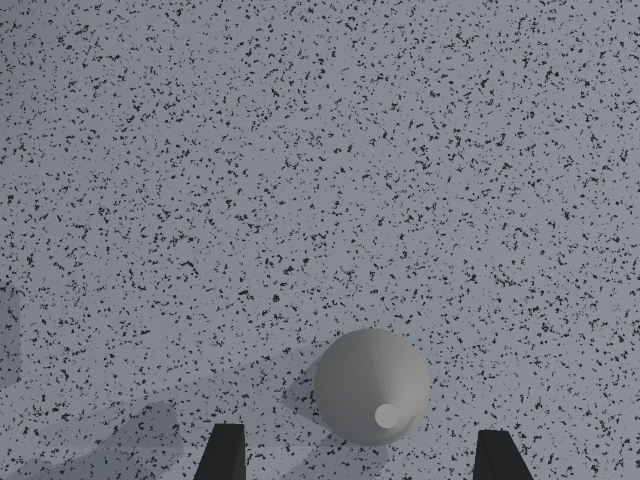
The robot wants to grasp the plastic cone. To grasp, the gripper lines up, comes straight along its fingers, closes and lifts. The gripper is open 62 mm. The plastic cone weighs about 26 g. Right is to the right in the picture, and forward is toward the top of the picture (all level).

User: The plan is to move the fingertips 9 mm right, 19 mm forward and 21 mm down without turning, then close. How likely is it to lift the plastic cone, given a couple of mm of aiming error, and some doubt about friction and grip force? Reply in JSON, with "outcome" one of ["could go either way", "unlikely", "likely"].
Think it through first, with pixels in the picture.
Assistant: Open fingertips: [284, 372] and [486, 377]
Their height above the table: 31 mm
Way in: clear.
The fingers overlap it by 24 mm from their tips.
Width at the pads: 22 mm
Once gripped, the pads press on it about 20° from head-on.
Weight: about 26 g
Center of mass: [375, 393]
The pads can hold that.
Answer: {"outcome": "likely"}

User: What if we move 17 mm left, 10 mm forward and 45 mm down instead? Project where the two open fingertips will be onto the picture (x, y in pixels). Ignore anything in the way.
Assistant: [215, 390] and [393, 394]

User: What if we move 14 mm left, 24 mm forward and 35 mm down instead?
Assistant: [220, 352] and [405, 356]
